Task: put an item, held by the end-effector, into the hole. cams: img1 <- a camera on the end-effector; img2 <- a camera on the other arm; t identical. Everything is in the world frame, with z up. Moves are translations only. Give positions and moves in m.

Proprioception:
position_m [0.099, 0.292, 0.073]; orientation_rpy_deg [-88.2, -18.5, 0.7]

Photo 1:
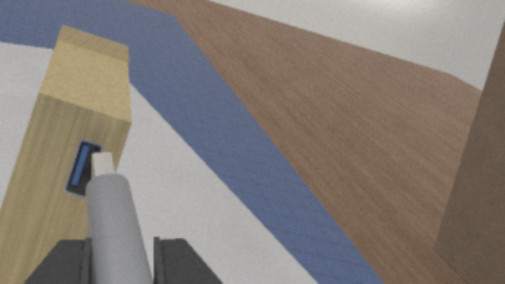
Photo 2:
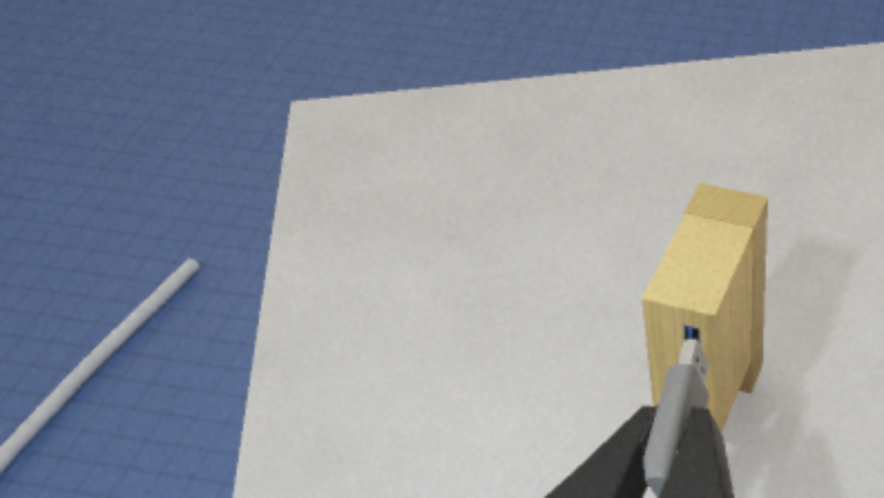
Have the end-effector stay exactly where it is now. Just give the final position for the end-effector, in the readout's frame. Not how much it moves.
[0.099, 0.292, 0.073]
